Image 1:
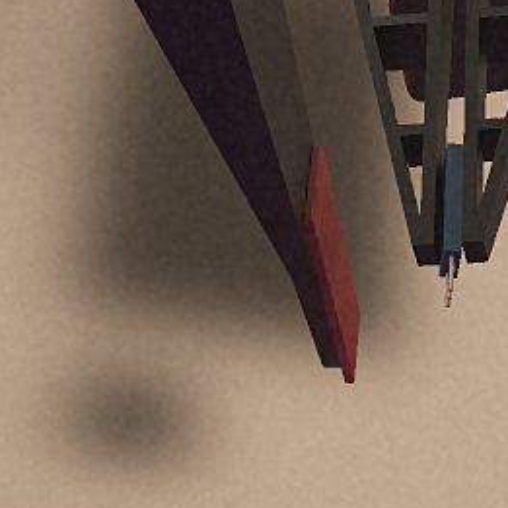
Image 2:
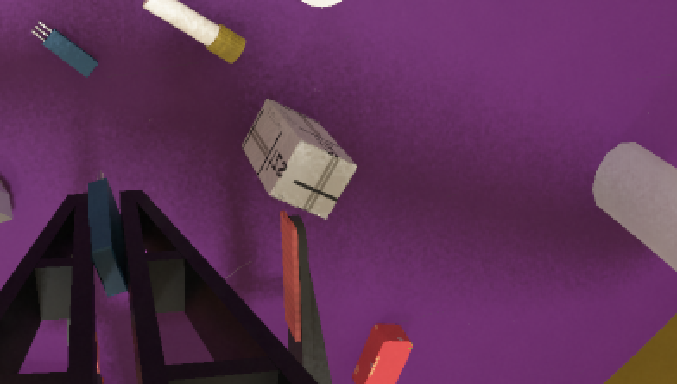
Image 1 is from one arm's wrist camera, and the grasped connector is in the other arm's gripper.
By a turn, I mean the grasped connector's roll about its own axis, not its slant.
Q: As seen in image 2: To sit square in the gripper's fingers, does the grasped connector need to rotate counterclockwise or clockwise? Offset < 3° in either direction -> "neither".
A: clockwise
